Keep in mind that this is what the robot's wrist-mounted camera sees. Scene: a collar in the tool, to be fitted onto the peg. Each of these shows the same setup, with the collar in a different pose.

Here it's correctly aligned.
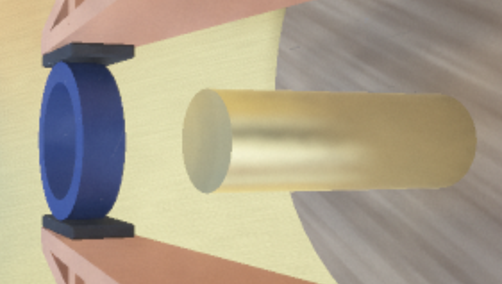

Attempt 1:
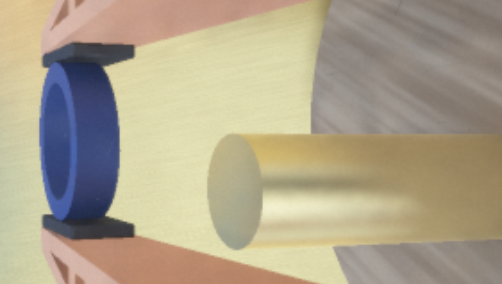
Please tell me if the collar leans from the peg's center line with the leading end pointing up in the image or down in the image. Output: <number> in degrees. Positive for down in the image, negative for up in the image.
-2
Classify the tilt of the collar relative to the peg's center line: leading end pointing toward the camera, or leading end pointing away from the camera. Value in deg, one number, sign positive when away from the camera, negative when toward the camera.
0
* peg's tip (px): (232, 191)
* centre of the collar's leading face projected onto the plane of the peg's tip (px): (202, 140)

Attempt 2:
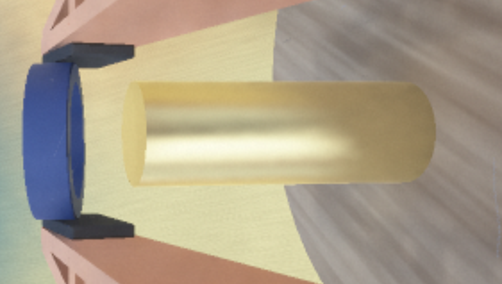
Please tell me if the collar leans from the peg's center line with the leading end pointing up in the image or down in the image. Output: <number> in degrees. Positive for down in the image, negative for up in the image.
-1
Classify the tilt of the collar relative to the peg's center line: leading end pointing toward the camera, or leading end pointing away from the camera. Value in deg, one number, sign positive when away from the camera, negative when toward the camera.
-15
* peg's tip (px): (133, 133)
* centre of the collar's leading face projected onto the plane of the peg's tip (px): (138, 140)

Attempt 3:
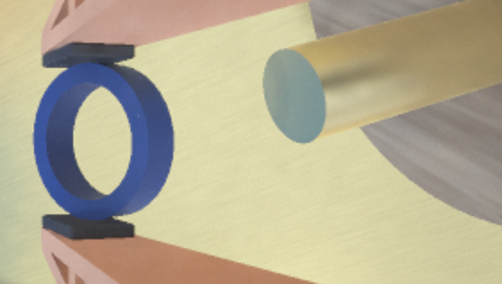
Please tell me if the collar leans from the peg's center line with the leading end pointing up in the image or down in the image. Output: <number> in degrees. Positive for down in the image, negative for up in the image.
8
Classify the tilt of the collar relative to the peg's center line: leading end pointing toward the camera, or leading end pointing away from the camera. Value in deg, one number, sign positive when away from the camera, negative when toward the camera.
29
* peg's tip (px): (292, 96)
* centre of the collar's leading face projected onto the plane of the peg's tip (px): (294, 88)
